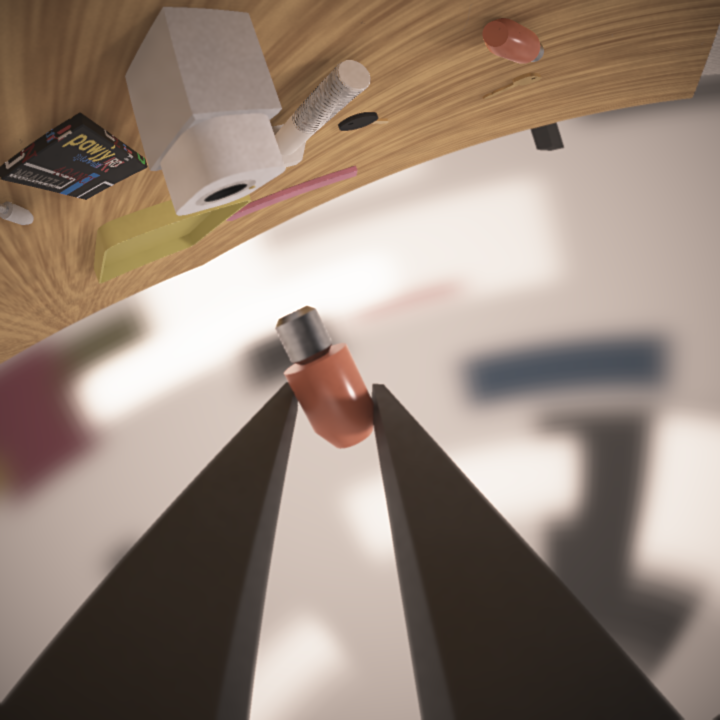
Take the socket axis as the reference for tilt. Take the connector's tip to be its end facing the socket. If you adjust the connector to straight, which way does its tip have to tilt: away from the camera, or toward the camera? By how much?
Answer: Toward the camera, 8 degrees
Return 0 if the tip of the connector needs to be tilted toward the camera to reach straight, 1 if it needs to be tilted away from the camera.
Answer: 0
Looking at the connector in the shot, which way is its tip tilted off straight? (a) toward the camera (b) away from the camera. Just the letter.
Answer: b
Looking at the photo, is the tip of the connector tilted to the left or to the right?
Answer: To the left.
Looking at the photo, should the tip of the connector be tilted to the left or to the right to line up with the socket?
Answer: To the right.
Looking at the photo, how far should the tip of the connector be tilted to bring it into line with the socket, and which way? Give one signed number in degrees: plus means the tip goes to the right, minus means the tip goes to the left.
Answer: 5°
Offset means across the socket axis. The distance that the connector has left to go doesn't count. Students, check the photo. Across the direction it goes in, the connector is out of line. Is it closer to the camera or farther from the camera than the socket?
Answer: Closer
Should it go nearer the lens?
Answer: No
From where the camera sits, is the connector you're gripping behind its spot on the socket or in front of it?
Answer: In front
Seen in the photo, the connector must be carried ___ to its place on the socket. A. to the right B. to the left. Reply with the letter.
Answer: B
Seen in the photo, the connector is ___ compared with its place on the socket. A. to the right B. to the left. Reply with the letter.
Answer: A
